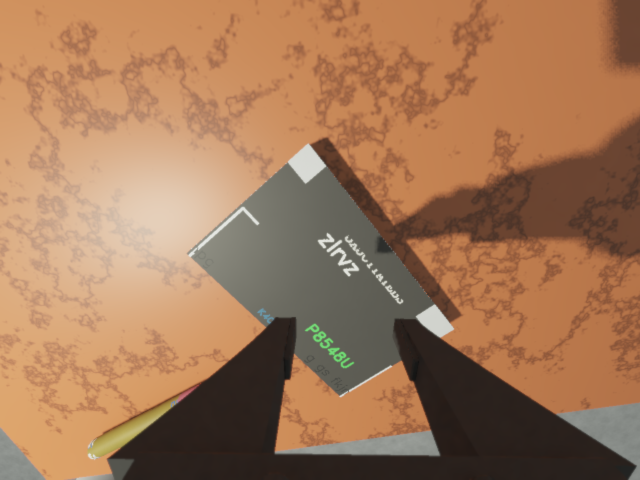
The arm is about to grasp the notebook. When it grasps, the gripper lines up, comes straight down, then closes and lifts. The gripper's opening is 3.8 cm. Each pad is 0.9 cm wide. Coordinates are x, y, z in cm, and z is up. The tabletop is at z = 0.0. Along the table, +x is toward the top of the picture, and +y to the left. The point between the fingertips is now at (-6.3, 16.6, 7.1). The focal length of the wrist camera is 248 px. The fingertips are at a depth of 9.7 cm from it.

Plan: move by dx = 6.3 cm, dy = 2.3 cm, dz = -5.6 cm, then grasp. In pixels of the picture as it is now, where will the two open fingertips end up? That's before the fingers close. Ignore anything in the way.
(259, 157) and (331, 158)

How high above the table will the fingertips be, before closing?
1.5 cm

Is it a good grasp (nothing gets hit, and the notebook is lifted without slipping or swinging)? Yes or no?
No

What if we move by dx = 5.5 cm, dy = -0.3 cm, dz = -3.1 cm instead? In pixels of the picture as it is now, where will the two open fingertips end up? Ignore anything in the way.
(307, 176) and (393, 177)

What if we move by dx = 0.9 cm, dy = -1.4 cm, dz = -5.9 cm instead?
(328, 250) and (391, 250)
